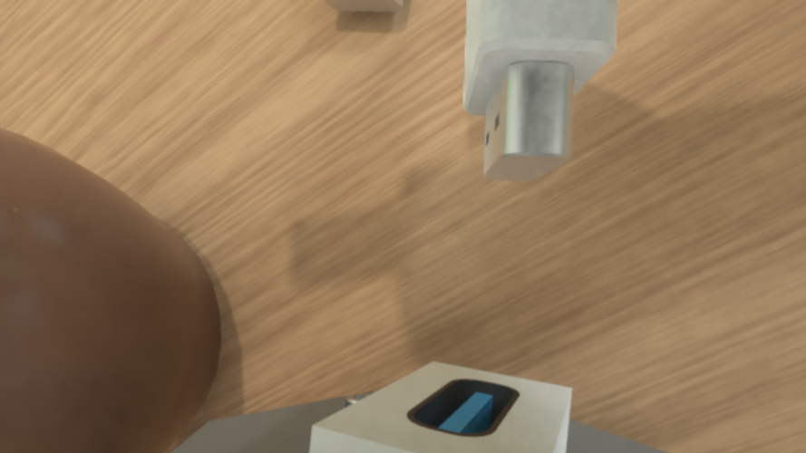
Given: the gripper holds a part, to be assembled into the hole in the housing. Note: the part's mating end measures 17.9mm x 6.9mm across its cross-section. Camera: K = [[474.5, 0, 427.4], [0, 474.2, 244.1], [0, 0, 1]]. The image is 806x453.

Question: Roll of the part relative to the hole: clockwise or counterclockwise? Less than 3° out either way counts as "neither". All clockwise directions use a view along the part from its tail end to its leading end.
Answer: counterclockwise

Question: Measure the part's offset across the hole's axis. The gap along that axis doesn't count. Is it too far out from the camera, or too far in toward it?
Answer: Too far out from the camera, 2 mm.

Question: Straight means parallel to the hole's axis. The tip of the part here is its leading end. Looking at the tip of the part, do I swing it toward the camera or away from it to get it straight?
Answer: Toward

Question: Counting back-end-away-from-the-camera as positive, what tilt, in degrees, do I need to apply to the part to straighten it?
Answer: 2 degrees

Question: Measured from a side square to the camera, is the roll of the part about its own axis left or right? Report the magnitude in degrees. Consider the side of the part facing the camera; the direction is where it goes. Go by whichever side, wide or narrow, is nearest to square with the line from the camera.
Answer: 11° right

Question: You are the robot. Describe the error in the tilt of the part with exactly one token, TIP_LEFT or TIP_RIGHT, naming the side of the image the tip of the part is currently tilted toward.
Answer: TIP_RIGHT

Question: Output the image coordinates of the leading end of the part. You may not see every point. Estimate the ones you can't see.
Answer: (521, 170)

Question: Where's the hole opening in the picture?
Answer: (469, 402)

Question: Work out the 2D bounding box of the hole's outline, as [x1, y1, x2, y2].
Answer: [404, 378, 518, 439]

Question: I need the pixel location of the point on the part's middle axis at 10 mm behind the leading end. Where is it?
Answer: (525, 80)

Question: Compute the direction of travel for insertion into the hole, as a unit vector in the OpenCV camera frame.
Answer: [-0.10, 0.99, -0.01]

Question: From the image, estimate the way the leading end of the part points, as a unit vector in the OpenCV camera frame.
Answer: [-0.04, 1.00, 0.01]

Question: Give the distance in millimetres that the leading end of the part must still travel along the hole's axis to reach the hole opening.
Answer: 26 mm

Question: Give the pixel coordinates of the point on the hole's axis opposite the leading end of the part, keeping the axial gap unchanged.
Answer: (493, 165)

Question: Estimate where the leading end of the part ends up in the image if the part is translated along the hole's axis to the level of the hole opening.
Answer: (497, 402)

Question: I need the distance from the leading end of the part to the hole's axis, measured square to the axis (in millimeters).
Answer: 3
